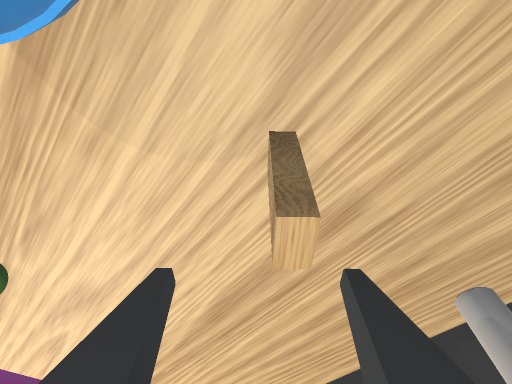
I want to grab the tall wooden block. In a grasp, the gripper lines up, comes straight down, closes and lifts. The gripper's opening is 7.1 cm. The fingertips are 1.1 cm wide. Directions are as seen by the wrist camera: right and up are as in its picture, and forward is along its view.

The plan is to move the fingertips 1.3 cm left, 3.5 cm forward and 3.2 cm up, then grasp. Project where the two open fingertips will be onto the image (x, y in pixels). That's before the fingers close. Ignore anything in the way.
[168, 198] and [297, 198]

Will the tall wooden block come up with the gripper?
No.

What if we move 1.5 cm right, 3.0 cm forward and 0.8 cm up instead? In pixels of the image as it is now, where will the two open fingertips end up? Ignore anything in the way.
[219, 243] and [352, 244]

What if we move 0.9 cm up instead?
[173, 254] and [341, 255]
